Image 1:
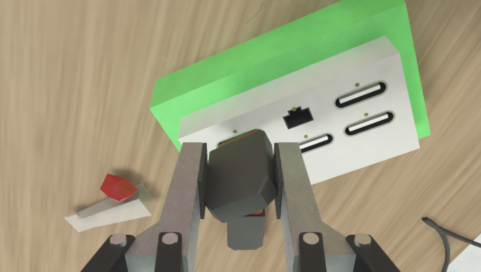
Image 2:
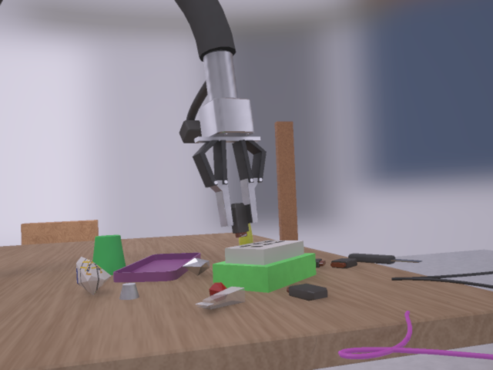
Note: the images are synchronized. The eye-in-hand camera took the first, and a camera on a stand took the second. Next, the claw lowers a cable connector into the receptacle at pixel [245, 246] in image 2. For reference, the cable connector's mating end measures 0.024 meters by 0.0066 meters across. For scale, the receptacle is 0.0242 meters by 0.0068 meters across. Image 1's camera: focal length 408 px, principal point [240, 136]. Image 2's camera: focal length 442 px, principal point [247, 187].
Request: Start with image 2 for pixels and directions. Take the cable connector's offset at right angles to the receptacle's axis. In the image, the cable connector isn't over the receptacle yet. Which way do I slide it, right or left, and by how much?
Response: Right, 4.6 mm
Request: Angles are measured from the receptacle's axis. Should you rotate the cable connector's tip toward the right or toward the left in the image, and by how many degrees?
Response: Toward the left, 5.1°
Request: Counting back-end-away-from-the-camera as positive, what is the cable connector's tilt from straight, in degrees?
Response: 3.1 degrees
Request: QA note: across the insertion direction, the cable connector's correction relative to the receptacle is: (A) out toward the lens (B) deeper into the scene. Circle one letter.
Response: A
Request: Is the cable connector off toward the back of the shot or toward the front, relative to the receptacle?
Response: Toward the back
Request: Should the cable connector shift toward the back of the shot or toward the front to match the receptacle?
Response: Toward the front
